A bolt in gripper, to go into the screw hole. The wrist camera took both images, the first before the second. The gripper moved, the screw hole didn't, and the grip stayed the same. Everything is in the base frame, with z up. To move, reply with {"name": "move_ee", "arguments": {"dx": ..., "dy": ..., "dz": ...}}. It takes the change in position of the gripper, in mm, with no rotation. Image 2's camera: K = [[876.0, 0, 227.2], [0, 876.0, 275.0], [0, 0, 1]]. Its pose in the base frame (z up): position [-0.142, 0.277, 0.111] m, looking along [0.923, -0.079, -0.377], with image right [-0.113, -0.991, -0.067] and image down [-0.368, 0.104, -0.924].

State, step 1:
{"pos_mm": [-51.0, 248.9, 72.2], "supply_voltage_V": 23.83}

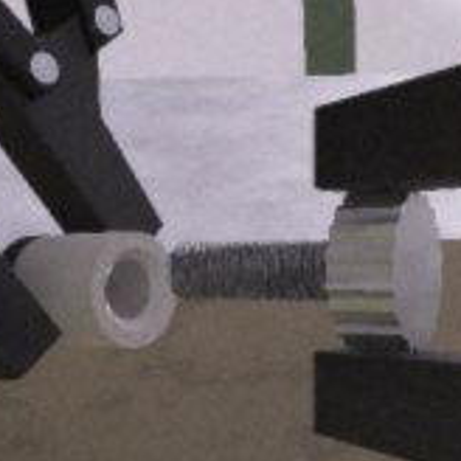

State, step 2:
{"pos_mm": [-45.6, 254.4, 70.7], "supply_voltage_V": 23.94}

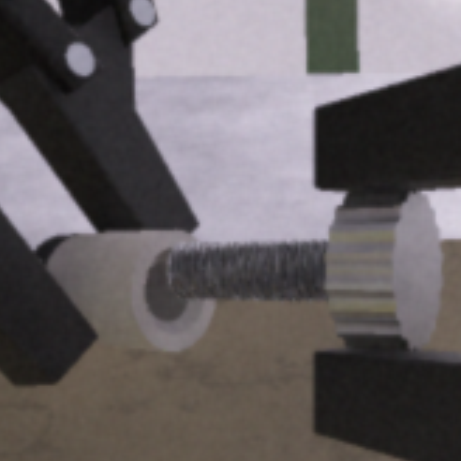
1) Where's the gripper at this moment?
[-45.6, 254.4, 70.7]
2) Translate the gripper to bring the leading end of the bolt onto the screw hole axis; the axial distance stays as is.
{"name": "move_ee", "arguments": {"dx": -1.1, "dy": 0.5, "dz": -2.4}}
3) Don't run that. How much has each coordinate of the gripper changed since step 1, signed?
[5.4, 5.5, -1.5]
